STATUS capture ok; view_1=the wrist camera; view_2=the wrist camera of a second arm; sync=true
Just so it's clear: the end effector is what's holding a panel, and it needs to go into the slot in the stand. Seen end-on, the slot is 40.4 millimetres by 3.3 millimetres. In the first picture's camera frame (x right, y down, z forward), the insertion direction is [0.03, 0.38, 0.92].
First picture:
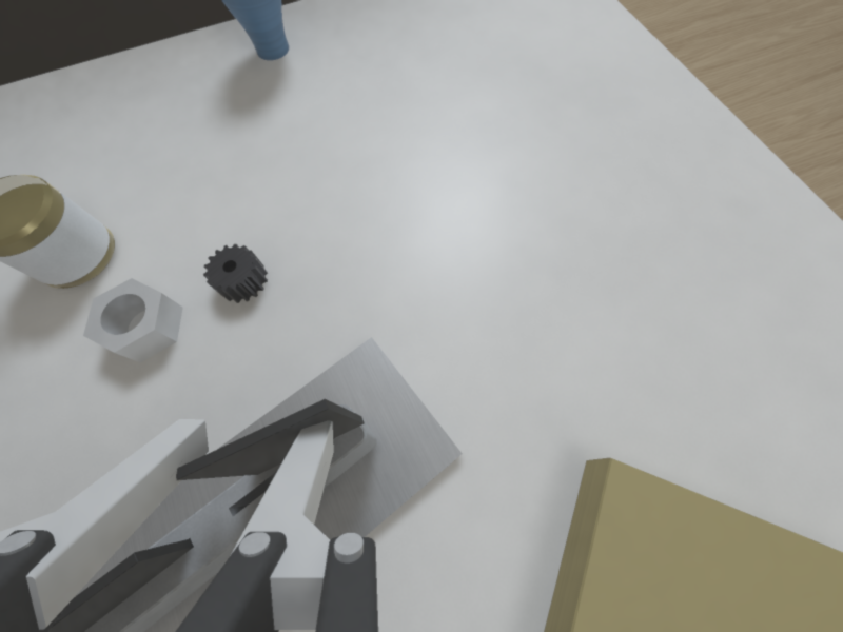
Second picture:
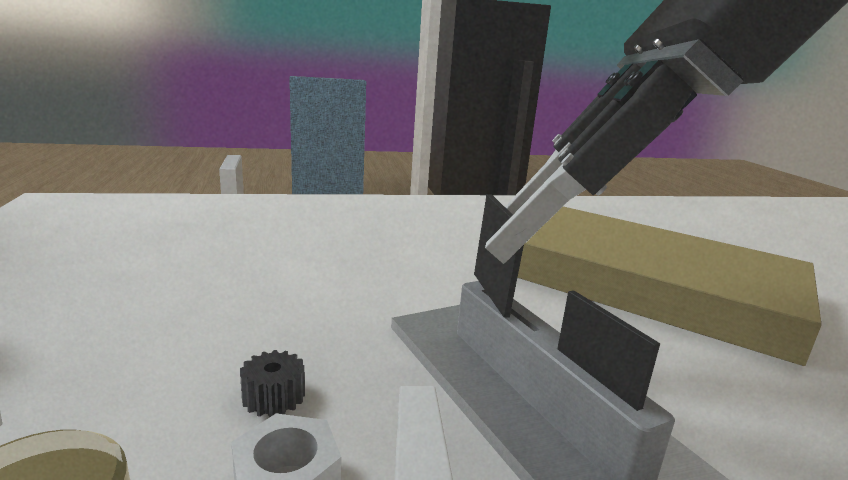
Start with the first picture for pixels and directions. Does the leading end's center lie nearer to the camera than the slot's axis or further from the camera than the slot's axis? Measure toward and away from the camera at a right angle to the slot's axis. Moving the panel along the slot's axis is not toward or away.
Nearer
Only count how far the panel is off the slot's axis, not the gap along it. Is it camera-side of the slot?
Yes.
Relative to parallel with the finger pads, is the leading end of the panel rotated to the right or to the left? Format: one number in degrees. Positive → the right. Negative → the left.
6
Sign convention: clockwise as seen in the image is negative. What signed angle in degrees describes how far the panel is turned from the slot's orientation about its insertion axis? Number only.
-13
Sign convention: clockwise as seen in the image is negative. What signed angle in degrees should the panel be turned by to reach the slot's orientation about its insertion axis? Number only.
13
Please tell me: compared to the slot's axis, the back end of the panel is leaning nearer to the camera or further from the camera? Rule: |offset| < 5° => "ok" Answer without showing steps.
ok
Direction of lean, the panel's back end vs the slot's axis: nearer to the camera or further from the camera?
Further
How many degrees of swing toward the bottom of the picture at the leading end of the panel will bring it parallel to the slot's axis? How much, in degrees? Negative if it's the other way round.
3
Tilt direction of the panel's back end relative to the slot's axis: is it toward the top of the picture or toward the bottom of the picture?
Down
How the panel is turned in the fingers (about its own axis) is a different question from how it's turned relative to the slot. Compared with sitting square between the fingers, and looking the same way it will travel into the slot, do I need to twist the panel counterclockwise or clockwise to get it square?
clockwise
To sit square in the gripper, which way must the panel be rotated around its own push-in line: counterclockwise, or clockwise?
It must be rotated clockwise, by 25 degrees.
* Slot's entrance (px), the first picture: [282, 472]
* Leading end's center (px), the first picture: [310, 445]
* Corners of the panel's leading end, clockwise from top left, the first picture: [256, 466], [361, 416], [364, 423], [258, 474]
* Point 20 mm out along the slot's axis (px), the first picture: [258, 471]
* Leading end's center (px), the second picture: [490, 294]
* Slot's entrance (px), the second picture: [508, 308]
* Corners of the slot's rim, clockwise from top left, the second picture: [480, 290], [486, 289], [540, 329], [534, 331]
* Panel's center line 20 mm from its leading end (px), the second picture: [497, 256]
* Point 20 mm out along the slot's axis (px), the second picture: [514, 268]
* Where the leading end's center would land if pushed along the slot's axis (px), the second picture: [490, 297]
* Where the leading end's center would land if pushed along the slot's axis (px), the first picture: [311, 445]
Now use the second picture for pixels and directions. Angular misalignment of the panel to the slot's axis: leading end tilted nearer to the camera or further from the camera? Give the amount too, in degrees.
2° further
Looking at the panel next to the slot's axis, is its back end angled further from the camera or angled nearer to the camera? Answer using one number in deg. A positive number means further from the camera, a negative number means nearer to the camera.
-2
